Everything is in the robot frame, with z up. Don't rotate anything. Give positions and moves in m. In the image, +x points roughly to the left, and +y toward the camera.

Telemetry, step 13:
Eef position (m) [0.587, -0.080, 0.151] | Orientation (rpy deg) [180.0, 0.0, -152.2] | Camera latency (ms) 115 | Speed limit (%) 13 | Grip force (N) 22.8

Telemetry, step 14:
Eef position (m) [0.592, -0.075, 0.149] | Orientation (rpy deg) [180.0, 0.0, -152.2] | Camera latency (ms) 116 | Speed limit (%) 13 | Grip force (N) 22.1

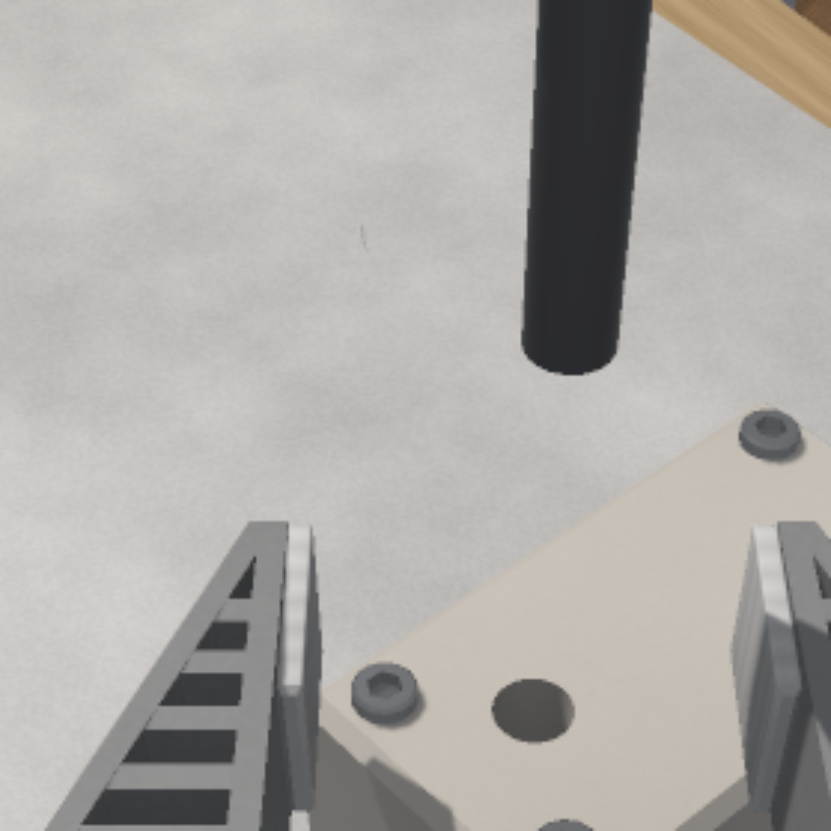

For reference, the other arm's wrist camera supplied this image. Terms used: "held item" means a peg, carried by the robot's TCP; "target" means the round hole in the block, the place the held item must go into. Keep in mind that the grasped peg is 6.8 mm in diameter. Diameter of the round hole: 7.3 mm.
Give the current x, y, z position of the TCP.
[0.592, -0.075, 0.149]
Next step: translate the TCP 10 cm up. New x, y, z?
[0.592, -0.075, 0.249]
